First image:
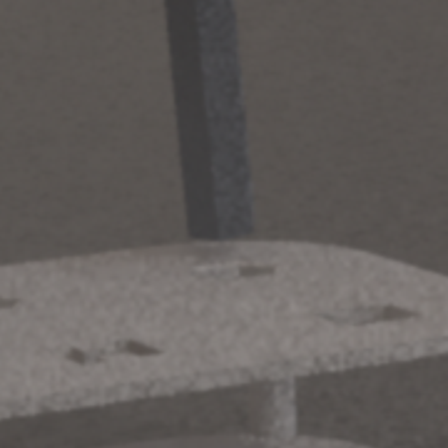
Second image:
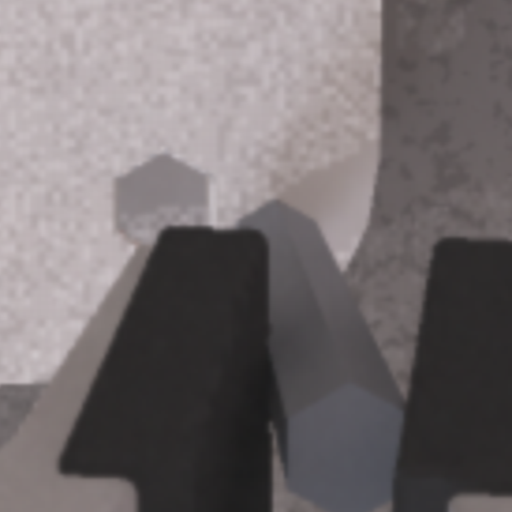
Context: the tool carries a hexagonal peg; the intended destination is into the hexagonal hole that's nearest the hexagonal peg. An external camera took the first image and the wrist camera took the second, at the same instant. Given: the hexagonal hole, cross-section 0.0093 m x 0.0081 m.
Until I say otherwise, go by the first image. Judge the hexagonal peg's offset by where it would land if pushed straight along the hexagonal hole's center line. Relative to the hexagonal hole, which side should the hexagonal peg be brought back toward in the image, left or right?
Right
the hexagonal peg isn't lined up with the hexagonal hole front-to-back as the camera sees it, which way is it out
back, away from the camera
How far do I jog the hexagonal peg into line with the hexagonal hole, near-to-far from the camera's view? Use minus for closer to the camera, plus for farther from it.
-9.8 mm
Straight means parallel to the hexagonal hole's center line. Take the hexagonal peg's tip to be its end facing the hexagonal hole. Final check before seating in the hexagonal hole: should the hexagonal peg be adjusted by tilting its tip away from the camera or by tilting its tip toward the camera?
It should be adjusted by tilting its tip 10° toward the camera.
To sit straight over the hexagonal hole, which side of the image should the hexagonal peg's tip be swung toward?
Left
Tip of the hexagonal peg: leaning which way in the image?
Right
